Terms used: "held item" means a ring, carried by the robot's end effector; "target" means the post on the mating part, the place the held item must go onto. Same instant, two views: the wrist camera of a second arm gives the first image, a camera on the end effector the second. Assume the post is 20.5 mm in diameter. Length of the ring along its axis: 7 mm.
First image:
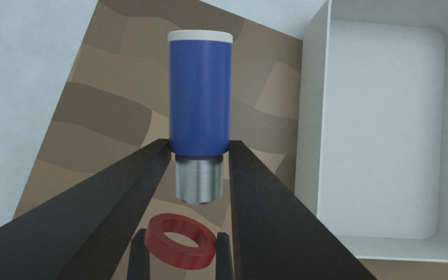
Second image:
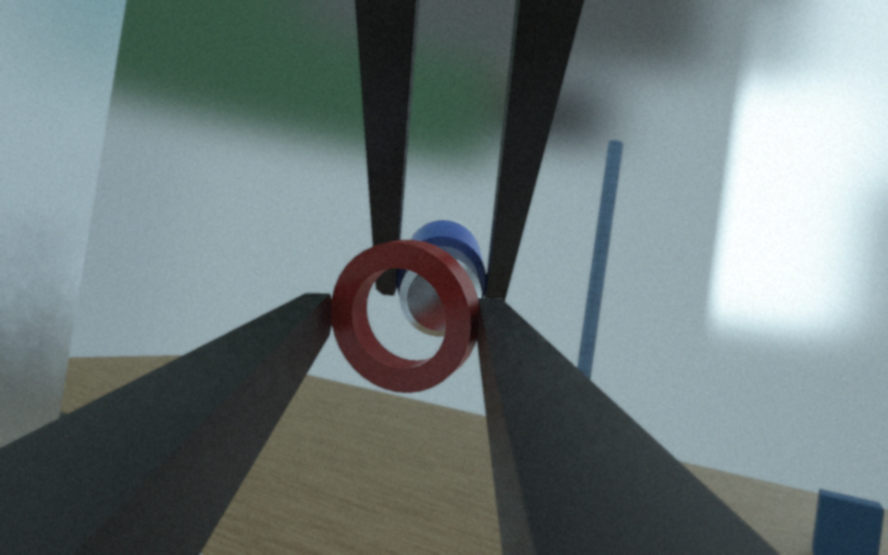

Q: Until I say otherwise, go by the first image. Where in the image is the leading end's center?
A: [184, 232]

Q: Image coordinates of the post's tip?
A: [198, 197]

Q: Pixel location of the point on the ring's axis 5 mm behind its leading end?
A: [180, 241]

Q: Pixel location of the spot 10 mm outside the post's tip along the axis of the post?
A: [198, 219]

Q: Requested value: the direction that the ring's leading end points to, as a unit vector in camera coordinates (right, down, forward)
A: [0.37, -0.91, -0.17]

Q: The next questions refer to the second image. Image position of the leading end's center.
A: [411, 312]

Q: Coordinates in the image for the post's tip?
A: [440, 298]

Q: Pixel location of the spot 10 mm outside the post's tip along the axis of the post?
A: [439, 308]

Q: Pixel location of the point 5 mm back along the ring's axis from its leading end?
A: [401, 316]

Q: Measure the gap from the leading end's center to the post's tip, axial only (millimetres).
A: 16.2 mm

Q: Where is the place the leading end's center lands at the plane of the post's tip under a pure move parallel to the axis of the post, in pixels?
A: [415, 296]

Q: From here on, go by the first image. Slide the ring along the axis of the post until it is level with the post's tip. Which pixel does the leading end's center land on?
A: [184, 197]

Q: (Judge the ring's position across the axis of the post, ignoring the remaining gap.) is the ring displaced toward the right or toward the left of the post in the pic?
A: toward the left

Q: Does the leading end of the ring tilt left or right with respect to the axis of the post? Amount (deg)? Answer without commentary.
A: right, 20 deg

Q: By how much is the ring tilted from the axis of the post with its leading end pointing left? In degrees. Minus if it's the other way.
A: -20

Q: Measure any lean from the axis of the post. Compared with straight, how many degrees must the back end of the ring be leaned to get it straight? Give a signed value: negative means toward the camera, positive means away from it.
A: -2°

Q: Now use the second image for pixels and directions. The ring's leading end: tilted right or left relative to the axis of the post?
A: right

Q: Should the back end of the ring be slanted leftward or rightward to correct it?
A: It should be slanted rightward.

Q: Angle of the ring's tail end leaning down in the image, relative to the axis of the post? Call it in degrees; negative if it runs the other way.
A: -2

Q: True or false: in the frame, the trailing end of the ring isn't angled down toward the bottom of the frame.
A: True
